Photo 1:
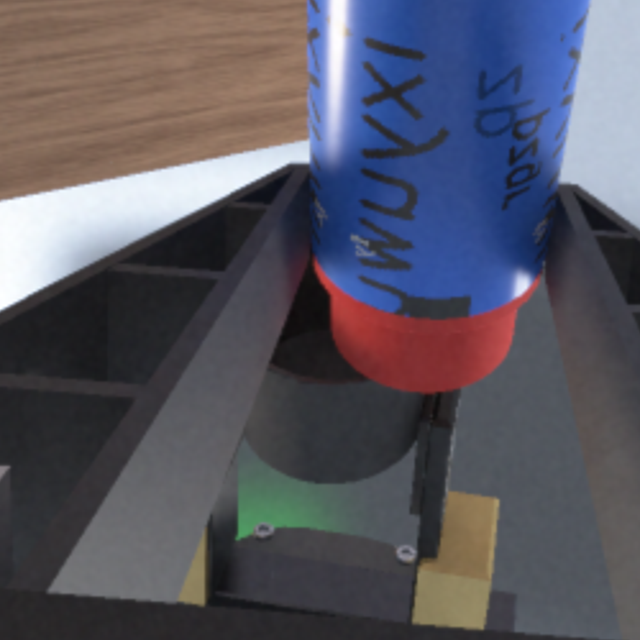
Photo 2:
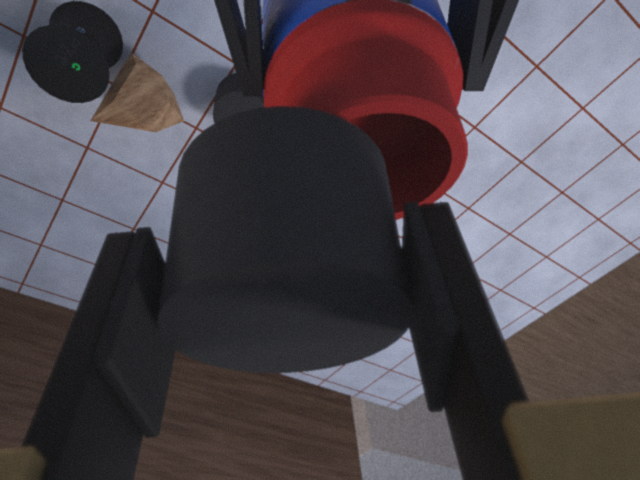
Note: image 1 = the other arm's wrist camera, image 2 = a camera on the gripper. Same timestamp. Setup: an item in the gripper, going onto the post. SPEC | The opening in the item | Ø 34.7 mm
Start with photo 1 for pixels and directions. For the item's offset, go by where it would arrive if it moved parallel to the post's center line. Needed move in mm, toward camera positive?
3.7 mm
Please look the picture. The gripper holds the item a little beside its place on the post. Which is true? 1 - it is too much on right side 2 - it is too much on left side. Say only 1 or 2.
2
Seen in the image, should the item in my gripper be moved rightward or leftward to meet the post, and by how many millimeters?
Rightward, 16.3 mm
